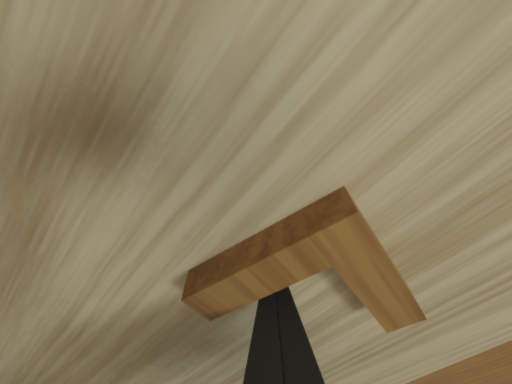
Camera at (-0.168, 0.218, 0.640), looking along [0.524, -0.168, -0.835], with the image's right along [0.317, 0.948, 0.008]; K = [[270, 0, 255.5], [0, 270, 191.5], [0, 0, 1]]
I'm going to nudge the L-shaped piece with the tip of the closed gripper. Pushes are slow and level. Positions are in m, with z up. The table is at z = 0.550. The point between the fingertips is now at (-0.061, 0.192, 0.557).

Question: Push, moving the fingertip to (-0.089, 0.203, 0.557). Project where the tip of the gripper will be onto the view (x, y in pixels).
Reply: (279, 240)

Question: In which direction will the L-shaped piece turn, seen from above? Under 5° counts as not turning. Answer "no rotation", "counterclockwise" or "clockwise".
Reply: clockwise
